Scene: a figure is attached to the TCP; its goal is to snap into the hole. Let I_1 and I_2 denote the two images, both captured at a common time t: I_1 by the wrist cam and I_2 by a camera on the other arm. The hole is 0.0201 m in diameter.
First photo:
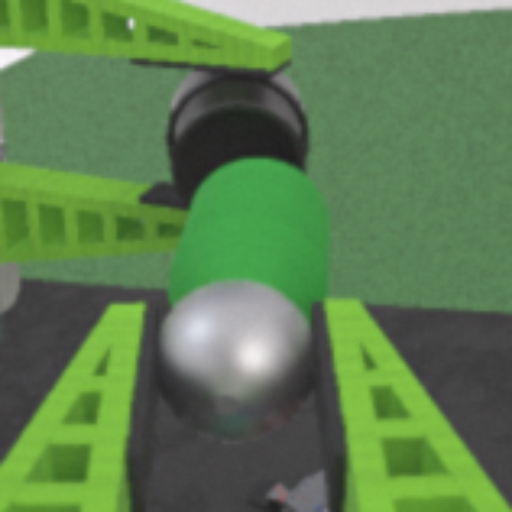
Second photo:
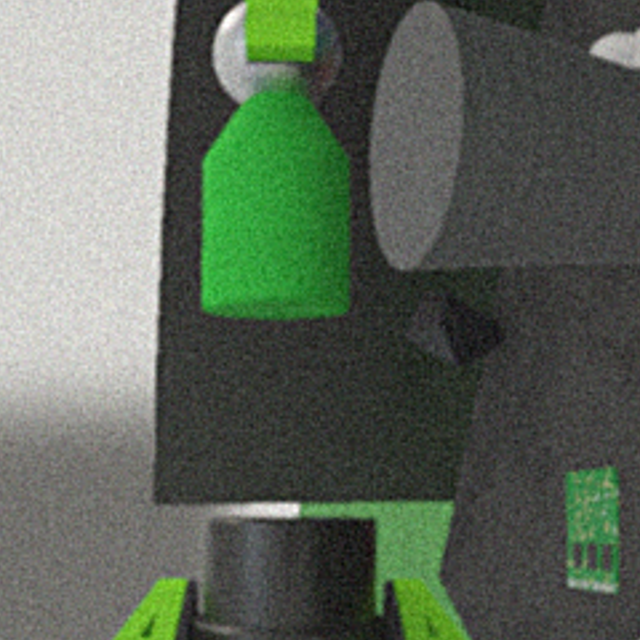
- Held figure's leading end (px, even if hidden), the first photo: [259, 223]
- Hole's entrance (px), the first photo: [238, 167]
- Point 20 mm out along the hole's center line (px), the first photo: [240, 214]
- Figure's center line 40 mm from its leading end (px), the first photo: [233, 371]
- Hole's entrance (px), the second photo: [290, 517]
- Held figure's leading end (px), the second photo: [276, 310]
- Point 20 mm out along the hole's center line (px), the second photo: [290, 364]
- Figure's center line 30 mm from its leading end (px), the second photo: [277, 102]
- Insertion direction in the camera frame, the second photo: [0.00, 1.00, 0.02]
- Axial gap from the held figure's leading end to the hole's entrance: 27.9 mm
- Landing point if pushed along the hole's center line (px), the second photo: [276, 516]
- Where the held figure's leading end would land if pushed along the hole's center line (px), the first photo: [254, 156]
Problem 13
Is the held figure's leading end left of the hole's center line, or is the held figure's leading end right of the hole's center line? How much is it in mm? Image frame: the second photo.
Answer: Left, 1.9 mm
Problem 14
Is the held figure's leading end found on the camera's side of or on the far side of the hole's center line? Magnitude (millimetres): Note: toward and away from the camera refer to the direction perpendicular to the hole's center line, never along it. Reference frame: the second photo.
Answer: Far side, 2.7 mm
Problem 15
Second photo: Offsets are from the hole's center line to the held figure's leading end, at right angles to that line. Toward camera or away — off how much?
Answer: 2.7 mm away from the camera.
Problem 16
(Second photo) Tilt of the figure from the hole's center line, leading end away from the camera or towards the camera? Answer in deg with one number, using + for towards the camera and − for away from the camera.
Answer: -6
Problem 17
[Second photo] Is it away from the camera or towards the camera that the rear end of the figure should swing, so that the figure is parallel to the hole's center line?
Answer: Away
